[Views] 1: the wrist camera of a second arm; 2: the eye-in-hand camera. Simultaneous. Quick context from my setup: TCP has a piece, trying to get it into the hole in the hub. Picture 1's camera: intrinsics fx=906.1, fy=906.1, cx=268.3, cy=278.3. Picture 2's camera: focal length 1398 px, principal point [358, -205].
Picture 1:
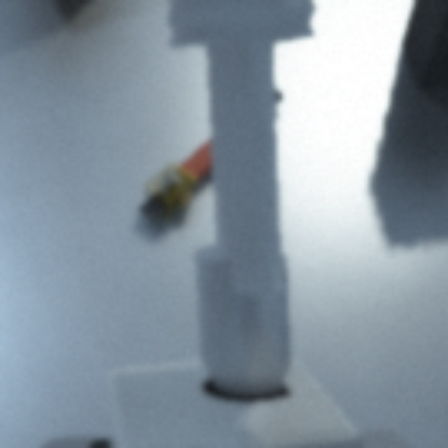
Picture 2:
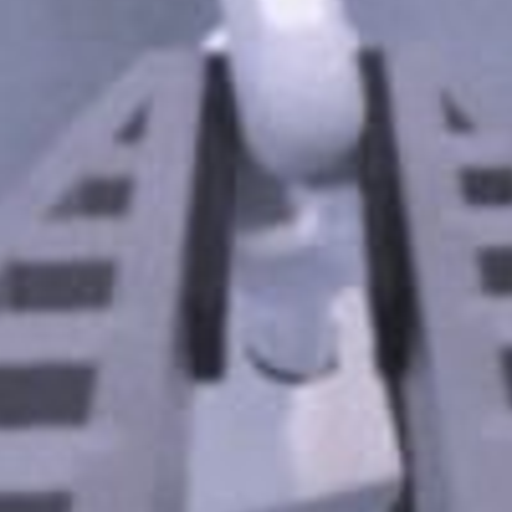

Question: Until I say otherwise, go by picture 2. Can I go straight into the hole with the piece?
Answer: Yes. It's lined up and straight, so push it straight in.
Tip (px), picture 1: [253, 382]
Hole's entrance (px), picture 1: [253, 384]
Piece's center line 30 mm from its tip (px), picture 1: [241, 102]
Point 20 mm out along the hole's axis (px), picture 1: [245, 201]
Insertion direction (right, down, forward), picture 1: [0.04, 0.98, 0.22]
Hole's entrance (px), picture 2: [298, 327]
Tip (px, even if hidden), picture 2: [297, 326]
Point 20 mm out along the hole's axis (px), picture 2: [295, 255]
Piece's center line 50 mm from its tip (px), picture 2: [291, 106]
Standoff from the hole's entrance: 0.1 mm
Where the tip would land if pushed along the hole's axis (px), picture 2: [297, 327]
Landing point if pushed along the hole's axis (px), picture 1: [253, 384]
